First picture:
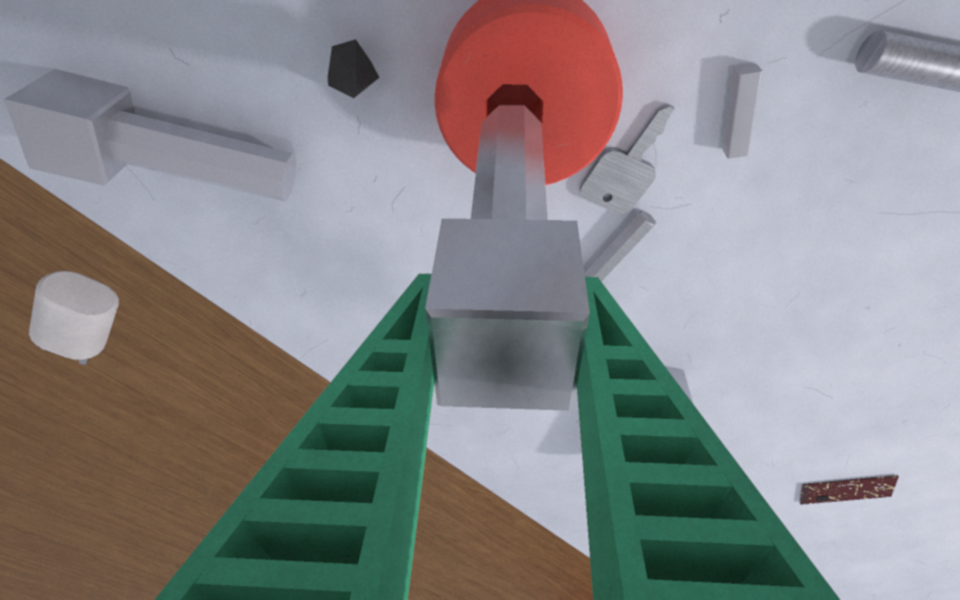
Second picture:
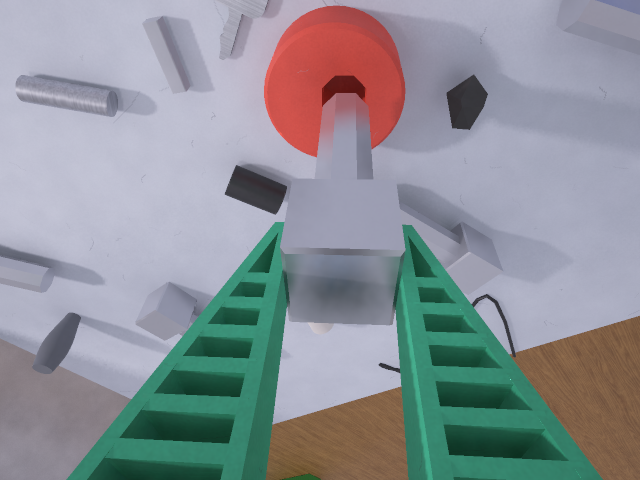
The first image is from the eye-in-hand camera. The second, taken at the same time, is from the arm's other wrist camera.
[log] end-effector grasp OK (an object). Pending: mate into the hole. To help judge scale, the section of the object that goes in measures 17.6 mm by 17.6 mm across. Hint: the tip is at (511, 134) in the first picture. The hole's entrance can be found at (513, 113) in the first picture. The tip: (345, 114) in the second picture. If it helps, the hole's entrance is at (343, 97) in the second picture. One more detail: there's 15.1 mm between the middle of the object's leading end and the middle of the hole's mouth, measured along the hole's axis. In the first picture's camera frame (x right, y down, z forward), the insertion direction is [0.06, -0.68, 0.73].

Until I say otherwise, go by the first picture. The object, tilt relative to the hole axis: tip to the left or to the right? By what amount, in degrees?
0 deg
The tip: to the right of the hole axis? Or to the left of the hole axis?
Left
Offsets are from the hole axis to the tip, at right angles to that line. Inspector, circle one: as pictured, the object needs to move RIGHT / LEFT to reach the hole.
Right
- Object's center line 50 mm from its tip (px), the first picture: (508, 234)
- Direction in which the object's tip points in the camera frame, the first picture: [0.06, -0.68, 0.73]
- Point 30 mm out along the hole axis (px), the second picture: (342, 133)
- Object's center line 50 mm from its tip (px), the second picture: (343, 191)
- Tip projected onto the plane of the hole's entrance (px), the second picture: (345, 98)
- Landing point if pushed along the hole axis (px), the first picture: (511, 112)
